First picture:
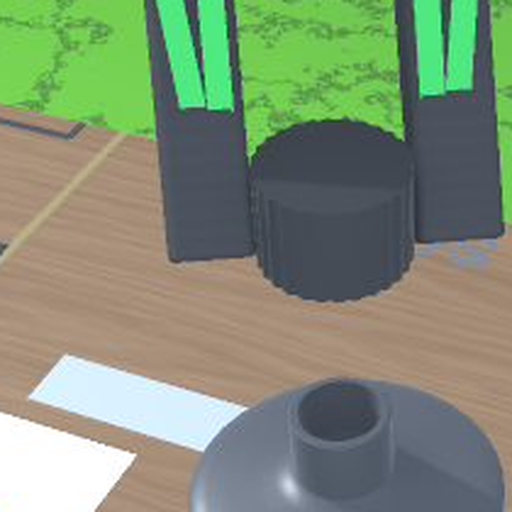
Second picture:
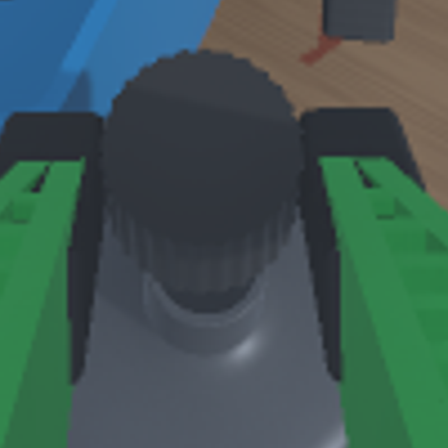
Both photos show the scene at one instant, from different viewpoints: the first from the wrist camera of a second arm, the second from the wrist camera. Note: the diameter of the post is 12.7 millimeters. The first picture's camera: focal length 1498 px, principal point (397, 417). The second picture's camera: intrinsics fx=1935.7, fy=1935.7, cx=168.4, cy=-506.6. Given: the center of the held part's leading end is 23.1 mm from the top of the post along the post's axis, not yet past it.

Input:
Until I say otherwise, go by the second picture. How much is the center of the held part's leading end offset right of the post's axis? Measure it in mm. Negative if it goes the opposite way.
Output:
-1

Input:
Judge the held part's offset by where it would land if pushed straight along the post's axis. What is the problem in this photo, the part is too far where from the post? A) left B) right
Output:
A

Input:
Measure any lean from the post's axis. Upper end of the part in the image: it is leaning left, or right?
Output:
left

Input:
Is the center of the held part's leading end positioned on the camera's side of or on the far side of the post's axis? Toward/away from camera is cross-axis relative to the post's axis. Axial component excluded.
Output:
Camera's side

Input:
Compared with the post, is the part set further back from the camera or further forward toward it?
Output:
Further forward

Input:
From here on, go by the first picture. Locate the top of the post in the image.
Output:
(339, 411)

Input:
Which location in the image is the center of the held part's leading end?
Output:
(335, 251)

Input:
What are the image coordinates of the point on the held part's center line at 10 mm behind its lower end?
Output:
(332, 178)

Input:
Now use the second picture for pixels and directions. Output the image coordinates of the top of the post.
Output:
(206, 261)

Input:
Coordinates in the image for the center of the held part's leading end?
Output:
(202, 195)

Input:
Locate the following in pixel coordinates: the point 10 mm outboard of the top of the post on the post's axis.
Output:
(209, 226)

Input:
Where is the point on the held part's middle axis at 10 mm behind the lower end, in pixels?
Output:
(201, 152)

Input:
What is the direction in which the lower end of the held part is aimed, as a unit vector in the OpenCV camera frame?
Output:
[0.02, 0.65, 0.76]

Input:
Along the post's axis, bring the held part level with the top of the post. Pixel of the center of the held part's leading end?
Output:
(194, 280)

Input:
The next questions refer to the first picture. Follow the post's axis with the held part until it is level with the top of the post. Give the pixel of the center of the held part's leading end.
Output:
(347, 399)

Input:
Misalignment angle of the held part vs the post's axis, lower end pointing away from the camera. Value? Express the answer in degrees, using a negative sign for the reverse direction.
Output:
0

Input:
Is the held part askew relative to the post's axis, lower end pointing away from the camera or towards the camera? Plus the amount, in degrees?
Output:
0 degrees
